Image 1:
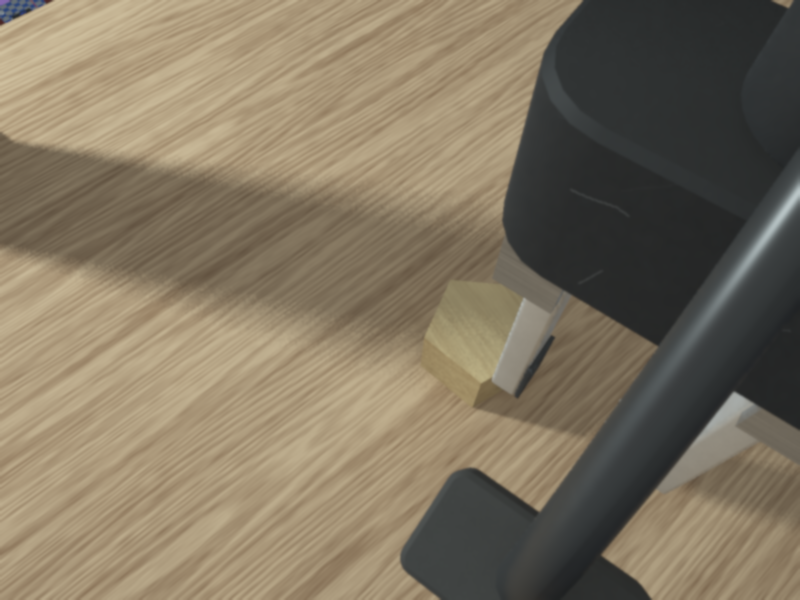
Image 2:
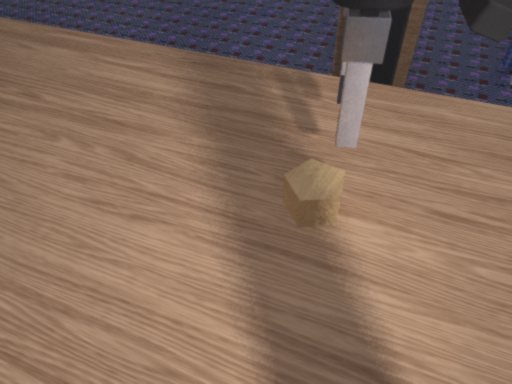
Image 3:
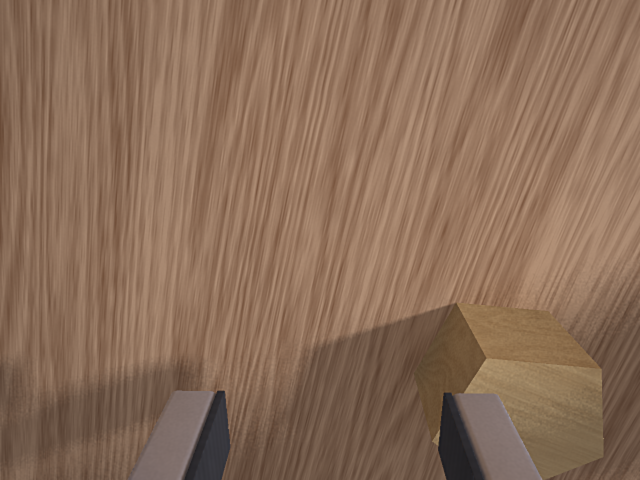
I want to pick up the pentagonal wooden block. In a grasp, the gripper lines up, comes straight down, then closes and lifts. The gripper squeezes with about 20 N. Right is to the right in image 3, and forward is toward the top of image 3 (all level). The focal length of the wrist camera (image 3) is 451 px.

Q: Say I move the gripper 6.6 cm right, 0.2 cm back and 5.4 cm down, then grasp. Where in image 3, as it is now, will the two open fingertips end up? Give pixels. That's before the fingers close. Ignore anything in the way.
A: [429, 325] and [581, 326]

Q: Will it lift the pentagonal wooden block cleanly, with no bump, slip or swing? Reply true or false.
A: true
